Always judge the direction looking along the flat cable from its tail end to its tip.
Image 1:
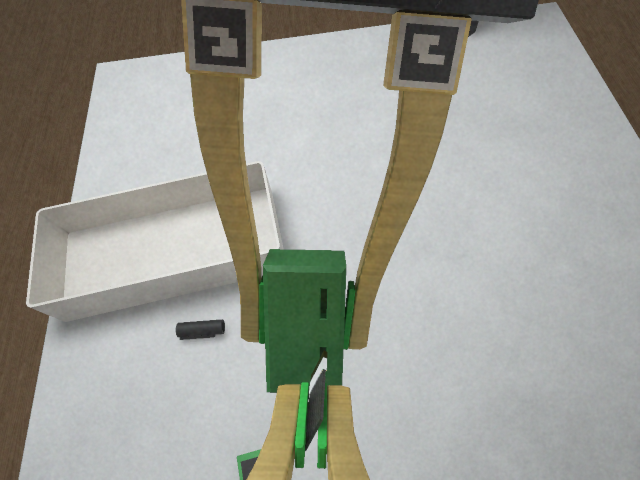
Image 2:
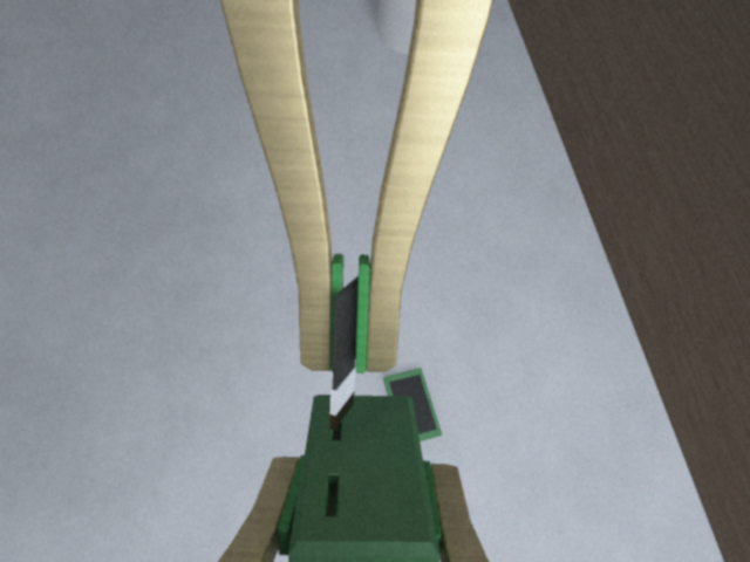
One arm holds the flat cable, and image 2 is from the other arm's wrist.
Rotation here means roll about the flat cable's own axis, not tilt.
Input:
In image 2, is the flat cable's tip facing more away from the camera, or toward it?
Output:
Away

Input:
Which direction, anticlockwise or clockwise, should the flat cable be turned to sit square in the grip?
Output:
Anticlockwise

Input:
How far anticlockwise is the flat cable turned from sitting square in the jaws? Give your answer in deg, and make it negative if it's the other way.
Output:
-24.2
